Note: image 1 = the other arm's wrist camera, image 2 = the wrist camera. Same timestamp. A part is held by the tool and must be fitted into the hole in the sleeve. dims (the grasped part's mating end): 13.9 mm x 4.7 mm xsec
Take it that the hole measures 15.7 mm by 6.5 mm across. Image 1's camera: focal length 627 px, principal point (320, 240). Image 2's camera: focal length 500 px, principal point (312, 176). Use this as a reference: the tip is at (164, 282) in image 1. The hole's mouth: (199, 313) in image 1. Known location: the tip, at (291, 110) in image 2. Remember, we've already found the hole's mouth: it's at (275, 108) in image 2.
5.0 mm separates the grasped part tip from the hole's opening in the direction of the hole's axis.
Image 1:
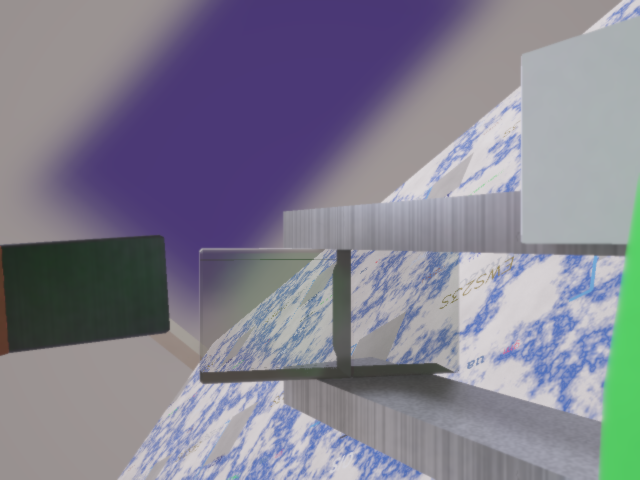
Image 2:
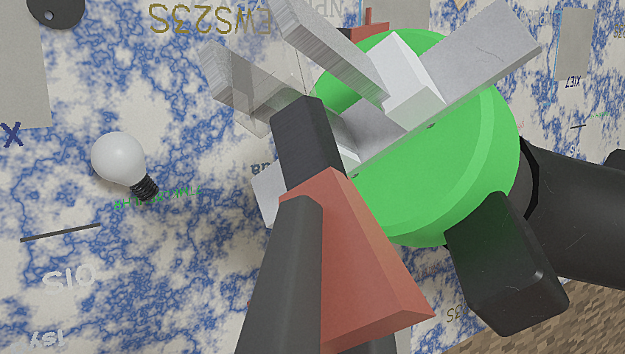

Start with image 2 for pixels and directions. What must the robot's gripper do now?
Swing the part's tail end 4.5° left and 13.5° to the near side, pivoting on its tip. Shift the part 4 mm left and 3 mm to the far side. Then slide it straight in.
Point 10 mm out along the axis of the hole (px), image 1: (127, 315)
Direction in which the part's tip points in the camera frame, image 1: [0.90, -0.07, 0.42]
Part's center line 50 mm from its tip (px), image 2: (354, 328)
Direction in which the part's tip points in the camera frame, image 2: [-0.24, -0.84, 0.49]
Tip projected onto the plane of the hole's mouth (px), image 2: (289, 97)
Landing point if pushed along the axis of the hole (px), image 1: (199, 282)
